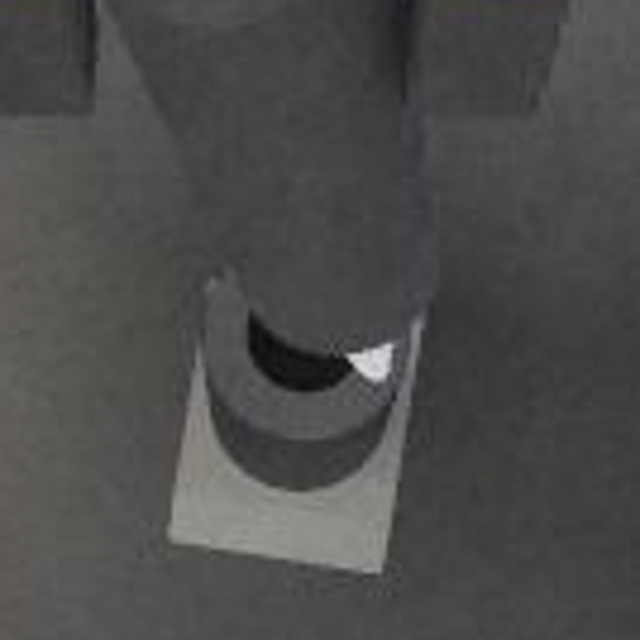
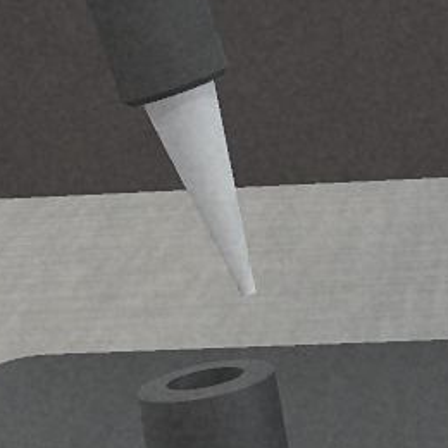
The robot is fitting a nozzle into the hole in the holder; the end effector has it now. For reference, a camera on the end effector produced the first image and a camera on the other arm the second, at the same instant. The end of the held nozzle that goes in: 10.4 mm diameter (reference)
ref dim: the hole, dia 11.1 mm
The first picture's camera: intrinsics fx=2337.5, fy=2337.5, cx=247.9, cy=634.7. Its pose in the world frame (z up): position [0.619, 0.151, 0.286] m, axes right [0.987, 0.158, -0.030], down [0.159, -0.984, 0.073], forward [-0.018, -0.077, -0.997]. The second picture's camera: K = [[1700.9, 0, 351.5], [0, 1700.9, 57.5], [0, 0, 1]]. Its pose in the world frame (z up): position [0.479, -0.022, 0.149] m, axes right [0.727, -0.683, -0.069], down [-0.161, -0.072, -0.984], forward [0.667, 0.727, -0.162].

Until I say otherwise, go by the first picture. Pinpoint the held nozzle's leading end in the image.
[376, 369]
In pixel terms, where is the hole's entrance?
[305, 333]
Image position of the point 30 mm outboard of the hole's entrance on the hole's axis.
[312, 259]
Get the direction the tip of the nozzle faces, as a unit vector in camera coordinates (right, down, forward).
[0.14, 0.16, 0.98]
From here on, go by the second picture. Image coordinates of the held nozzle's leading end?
[248, 293]
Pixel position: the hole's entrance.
[205, 378]
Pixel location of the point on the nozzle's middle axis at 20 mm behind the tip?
[202, 160]
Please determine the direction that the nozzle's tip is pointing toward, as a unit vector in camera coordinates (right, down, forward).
[0.32, 0.94, 0.10]
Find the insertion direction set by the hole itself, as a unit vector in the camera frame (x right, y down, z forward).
[0.17, 0.98, 0.05]
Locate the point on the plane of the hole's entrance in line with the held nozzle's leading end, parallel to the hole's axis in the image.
[261, 366]
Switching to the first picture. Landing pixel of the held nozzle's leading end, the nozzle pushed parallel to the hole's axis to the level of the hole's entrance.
[371, 390]
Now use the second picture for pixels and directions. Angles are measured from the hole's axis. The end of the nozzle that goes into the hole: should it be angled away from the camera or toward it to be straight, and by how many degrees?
Toward the camera, 2°
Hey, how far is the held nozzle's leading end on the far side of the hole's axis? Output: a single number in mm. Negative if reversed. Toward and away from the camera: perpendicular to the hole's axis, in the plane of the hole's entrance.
0.6
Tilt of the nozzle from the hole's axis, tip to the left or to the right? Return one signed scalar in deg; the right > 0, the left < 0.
9
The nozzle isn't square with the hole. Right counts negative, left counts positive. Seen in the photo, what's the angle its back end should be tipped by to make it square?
-9°
